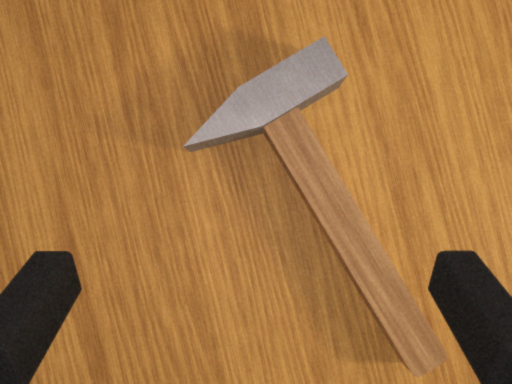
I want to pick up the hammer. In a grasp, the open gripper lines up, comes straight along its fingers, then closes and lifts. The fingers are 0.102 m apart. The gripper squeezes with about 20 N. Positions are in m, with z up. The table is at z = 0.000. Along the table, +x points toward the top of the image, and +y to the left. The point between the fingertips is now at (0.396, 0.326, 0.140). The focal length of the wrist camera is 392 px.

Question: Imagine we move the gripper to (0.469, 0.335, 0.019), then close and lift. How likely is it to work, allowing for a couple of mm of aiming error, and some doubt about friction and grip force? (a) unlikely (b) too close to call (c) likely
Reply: a

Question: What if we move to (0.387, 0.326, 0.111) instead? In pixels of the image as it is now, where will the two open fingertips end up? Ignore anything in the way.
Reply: (114, 282) and (395, 282)

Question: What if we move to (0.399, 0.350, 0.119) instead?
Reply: (35, 253) and (333, 253)

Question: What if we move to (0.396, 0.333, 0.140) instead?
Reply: (56, 271) and (409, 270)
